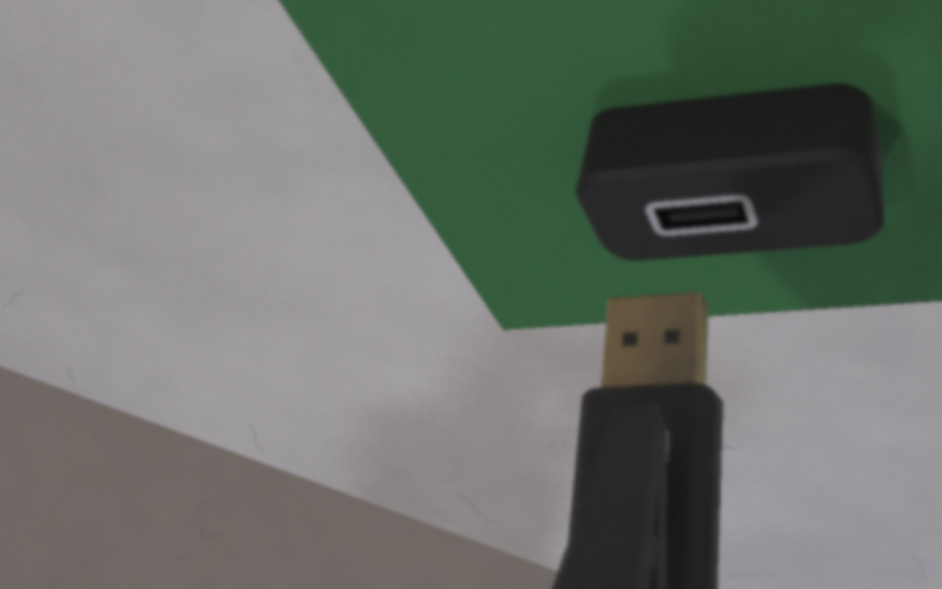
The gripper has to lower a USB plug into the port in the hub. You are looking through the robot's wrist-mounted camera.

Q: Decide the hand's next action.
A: Tilt the USB plug's tail end 4.0° left and 12.1° towards the camera, pivoting on its tip. Move the USB plug 4.1 mm right and 2.4 mm away from the camera. Then push it straight in.
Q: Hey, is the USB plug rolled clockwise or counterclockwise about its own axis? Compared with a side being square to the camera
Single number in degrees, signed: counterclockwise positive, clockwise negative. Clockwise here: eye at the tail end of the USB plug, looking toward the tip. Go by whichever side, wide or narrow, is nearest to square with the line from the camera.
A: 18.2
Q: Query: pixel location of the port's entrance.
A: (701, 215)
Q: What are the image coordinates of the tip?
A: (659, 300)
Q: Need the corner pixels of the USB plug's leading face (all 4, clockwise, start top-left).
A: (607, 297), (700, 290), (710, 304), (619, 310)
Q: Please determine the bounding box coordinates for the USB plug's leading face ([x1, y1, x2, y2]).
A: [607, 290, 710, 310]
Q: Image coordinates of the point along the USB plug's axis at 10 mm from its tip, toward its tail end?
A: (654, 378)
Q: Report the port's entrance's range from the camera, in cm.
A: 14.5 cm
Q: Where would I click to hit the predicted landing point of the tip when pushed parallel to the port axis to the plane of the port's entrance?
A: (673, 200)
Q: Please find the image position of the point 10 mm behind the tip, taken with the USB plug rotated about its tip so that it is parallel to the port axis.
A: (649, 370)
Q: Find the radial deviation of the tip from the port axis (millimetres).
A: 4.7
